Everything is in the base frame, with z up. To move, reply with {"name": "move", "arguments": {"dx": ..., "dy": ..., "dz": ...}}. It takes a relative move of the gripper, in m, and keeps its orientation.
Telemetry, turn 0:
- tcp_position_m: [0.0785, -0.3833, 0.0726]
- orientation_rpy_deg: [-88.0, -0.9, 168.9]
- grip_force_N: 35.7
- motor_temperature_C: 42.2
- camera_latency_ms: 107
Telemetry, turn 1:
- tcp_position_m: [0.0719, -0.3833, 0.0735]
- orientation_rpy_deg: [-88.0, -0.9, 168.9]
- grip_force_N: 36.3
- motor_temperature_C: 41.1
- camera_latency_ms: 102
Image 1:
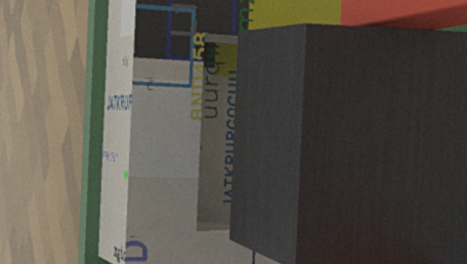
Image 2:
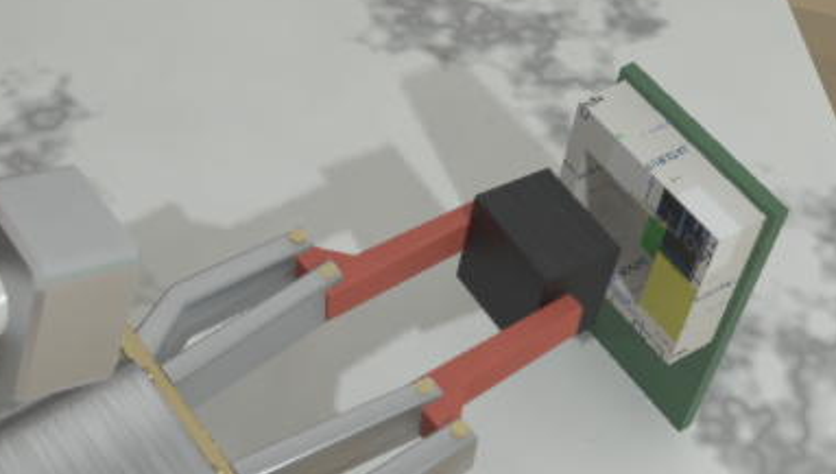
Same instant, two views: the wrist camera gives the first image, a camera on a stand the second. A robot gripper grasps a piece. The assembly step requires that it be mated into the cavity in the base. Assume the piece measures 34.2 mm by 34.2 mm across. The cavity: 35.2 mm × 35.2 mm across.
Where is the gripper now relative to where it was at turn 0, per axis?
[-0.0066, 0.0000, 0.0009]
